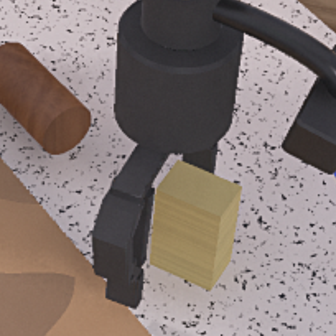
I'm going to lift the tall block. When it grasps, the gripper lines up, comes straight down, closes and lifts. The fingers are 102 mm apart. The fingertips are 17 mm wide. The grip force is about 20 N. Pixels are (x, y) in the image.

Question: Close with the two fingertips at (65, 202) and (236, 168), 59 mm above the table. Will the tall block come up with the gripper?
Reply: No
